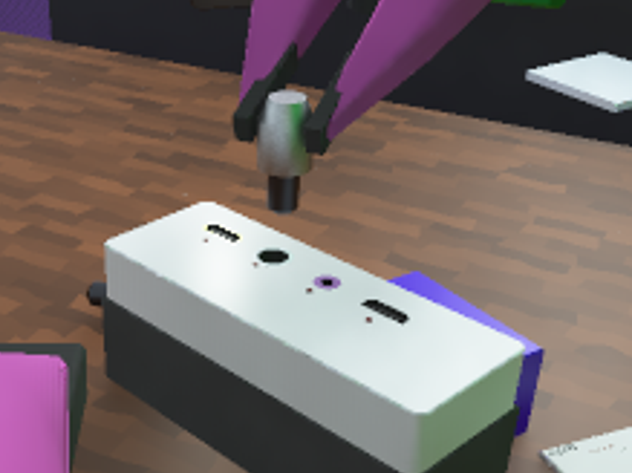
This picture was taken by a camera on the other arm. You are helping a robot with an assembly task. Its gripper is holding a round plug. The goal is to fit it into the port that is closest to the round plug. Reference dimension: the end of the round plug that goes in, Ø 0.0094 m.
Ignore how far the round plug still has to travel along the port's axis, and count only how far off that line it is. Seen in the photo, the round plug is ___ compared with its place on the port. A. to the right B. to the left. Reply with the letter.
A
